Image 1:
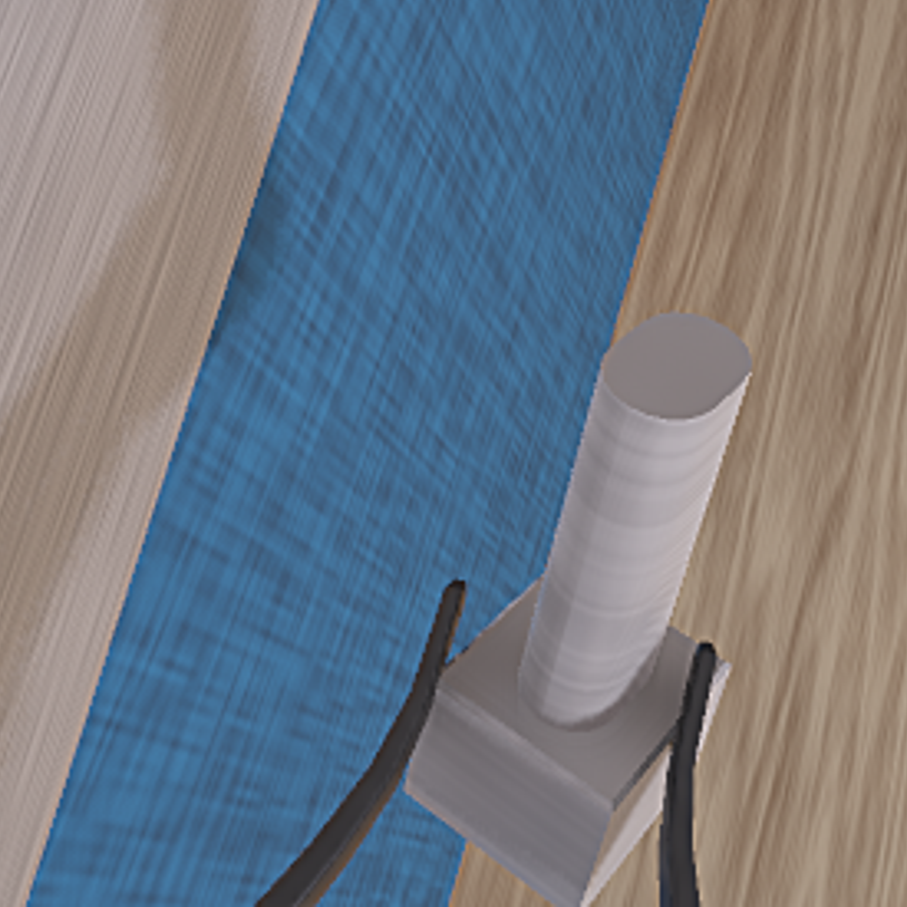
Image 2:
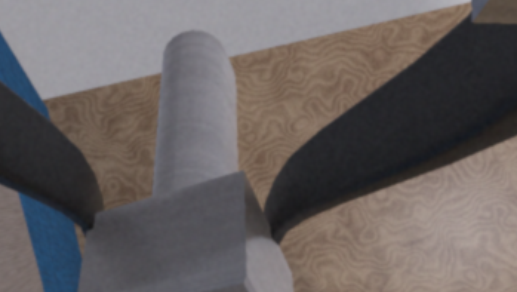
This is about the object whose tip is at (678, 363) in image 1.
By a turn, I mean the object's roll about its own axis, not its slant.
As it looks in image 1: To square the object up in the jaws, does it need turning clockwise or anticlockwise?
anticlockwise
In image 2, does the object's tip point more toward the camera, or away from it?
away
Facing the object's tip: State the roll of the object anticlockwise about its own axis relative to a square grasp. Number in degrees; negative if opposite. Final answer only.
-24
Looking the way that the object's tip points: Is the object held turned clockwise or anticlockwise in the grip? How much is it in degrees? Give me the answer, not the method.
anticlockwise, 24 degrees
